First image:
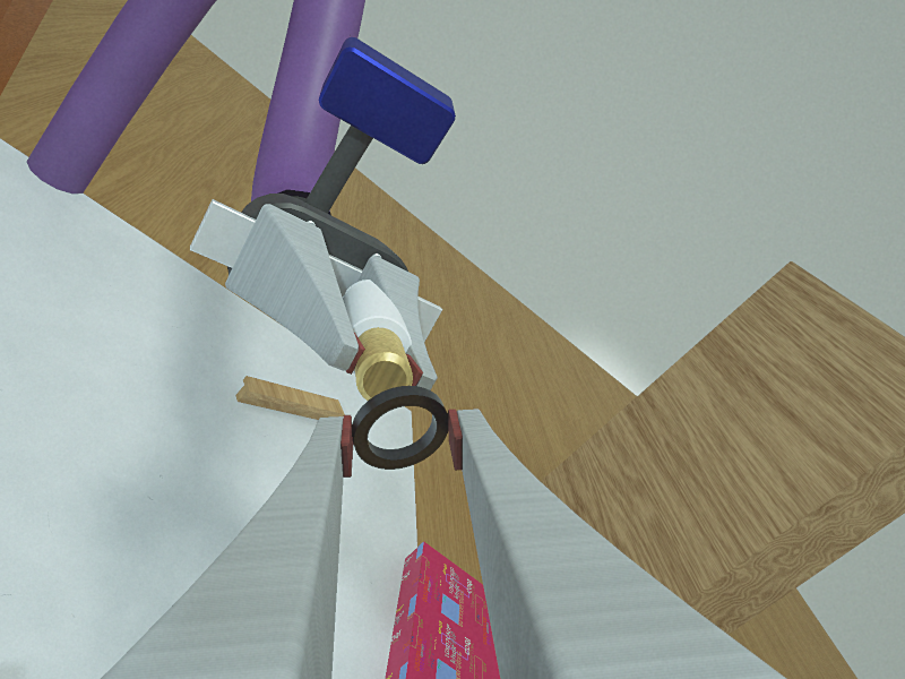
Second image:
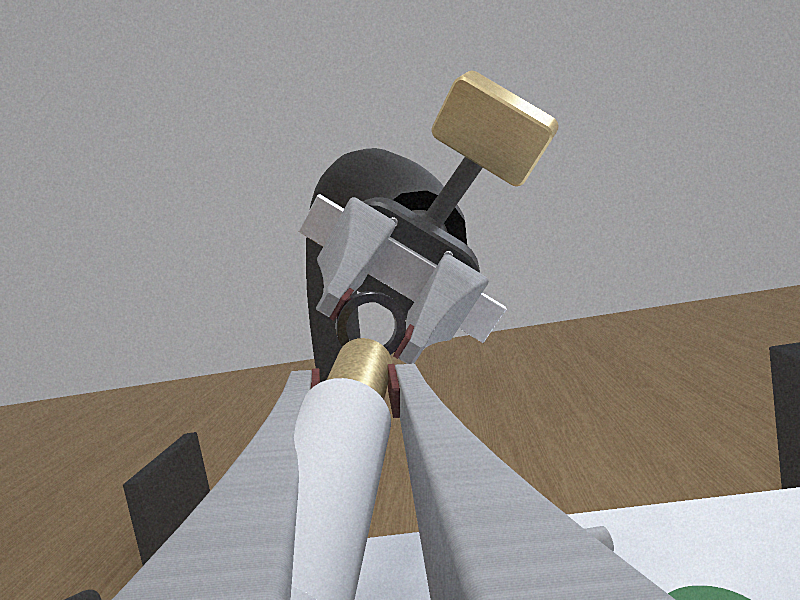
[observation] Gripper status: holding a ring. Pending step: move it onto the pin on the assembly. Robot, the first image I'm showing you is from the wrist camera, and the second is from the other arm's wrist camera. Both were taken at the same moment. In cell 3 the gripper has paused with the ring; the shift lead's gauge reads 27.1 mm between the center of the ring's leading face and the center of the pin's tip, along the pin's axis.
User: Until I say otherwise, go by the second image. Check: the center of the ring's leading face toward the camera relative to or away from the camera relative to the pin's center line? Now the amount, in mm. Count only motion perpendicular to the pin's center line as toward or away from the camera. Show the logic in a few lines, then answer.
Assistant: The second image: leading end at (371, 327), pin at (365, 360)
The first image: leading end at (398, 423), pin at (385, 381)
Let g be the gap along the axis, d the offset away from the second image's camera, and s the offset to the right in the second image
s ≈ -1.8 mm
In the second image it looks 11.7 mm out along the axis: 0.48 g - 0.88 d - 0.01 s = 11.7
In the first image it looks 11.3 mm out along the axis: 0.35 g + 0.88 d - 0.31 s = 11.3
Solving: g = 27.0 mm, d = 1.5 mm
Final answer: 1.5 mm away
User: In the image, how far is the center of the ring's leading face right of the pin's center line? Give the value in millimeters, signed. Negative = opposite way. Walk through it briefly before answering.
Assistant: Leading end at (371, 327), pin at (365, 360)
Gap along the axis ≈ 27.1 mm
Pushed straight on, it lands at (358, 362)
Its miss has a component of 5.8 px left
Scale that way ≈ 3.21 px/mm
Offset = 5.8 / 3.21 = 1.8 mm
Final answer: -1.8
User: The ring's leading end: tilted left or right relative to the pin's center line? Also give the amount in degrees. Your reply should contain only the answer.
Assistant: 12° right
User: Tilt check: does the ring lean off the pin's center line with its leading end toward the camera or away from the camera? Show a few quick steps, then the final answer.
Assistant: Leading end at (371, 327)
10 mm back along its center line: (367, 322)
If it were straight, that would be at (375, 316)
The difference has a component of 7.0 px away from the camera
At about 2.44 px/mm, that's 7.0 / 2.44 = 2.9 mm
Its back end leans asin(2.9 / 10) = 17° that way, so its leading end points toward the camera
Final answer: Toward
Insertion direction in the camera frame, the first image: [-0.17, -0.28, 0.95]
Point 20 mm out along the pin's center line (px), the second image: (375, 333)
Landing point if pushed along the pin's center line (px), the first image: (390, 387)
